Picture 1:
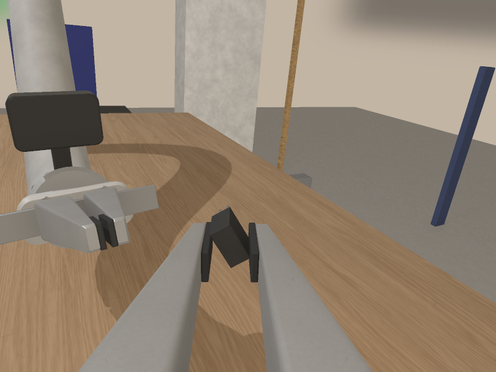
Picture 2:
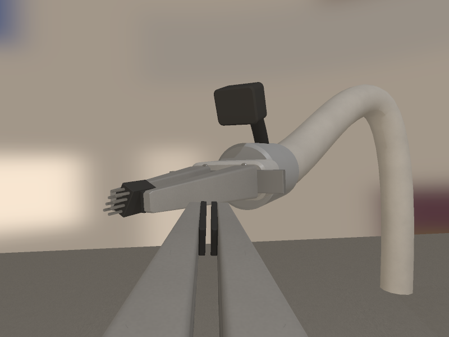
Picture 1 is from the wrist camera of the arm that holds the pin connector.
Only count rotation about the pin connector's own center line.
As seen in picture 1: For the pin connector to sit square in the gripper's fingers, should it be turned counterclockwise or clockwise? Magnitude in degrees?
Clockwise, 30.8°
